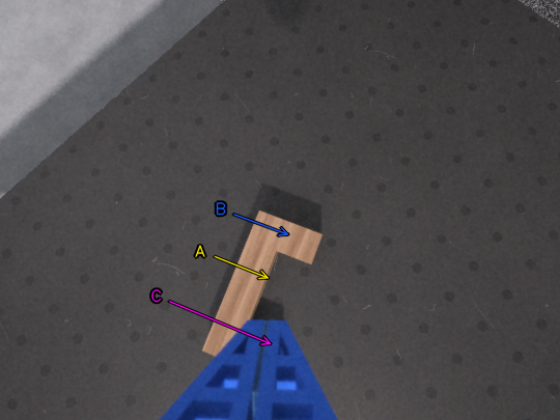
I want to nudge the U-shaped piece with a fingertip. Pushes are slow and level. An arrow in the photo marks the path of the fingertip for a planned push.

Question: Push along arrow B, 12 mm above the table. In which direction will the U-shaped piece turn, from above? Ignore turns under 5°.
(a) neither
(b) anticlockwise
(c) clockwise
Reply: c
